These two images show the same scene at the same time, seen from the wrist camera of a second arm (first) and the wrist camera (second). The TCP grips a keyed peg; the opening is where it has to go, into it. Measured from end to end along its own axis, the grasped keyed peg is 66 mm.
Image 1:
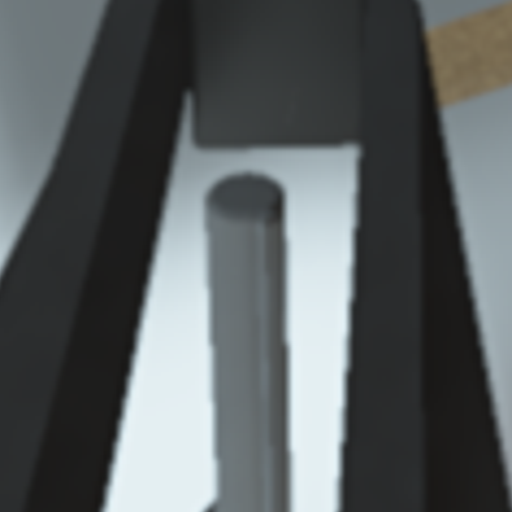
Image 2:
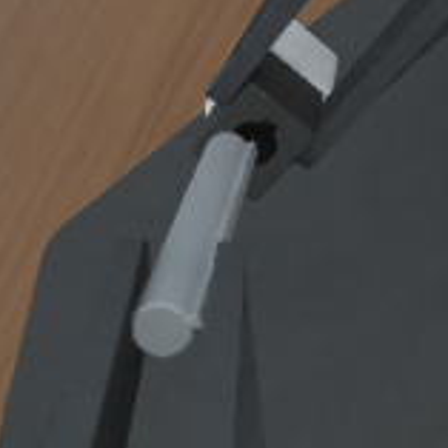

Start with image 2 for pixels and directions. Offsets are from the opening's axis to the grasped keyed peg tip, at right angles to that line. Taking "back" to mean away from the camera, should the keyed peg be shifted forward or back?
back
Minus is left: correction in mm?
3.9 mm
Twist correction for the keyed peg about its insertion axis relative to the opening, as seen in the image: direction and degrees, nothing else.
counterclockwise 33°
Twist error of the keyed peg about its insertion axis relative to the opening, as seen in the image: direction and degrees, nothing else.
clockwise 33°
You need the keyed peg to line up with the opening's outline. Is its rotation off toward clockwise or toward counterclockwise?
It's off toward clockwise.
